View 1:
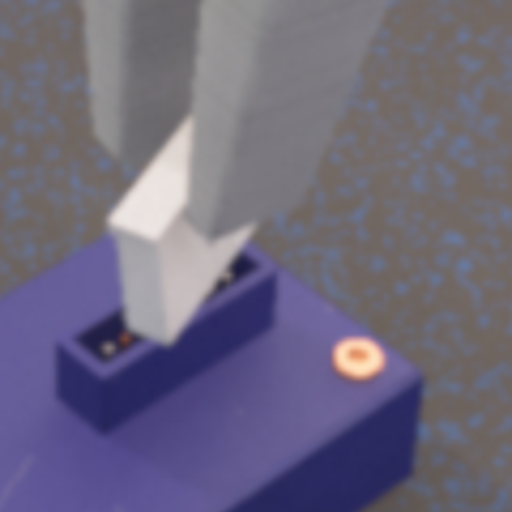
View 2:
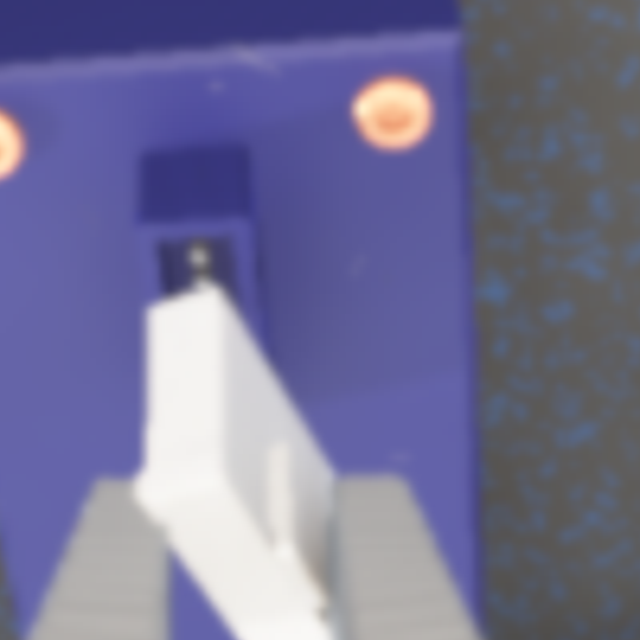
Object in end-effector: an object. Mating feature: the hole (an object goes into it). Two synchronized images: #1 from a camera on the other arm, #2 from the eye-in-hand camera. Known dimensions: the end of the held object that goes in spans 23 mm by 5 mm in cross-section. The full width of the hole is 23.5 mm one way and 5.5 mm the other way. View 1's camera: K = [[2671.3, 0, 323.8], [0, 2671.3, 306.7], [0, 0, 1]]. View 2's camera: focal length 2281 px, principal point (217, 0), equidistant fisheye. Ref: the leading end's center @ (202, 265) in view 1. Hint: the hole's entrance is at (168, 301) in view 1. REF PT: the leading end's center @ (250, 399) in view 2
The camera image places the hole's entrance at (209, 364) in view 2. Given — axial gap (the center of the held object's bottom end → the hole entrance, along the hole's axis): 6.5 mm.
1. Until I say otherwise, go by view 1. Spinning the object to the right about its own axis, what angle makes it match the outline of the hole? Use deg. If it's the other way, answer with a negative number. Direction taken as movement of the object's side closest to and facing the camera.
-18
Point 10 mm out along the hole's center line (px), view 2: (209, 455)
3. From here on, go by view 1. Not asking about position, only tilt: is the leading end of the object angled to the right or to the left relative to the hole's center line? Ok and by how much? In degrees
5° right
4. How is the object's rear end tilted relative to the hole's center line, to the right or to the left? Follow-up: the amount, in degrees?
5° left
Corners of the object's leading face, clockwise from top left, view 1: (233, 188), (273, 203), (169, 346), (128, 330)
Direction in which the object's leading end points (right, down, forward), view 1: [0.02, 0.66, 0.75]
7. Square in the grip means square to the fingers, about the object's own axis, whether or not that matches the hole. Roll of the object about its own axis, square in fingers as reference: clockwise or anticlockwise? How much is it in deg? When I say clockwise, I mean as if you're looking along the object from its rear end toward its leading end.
23° anticlockwise
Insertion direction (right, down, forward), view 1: [-0.06, 0.71, 0.70]
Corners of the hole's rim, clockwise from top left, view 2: (155, 240), (232, 234), (260, 477), (188, 482)
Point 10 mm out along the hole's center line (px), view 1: (170, 234)
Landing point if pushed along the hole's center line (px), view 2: (249, 341)
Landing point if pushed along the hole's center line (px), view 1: (200, 308)
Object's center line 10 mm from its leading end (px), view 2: (253, 508)
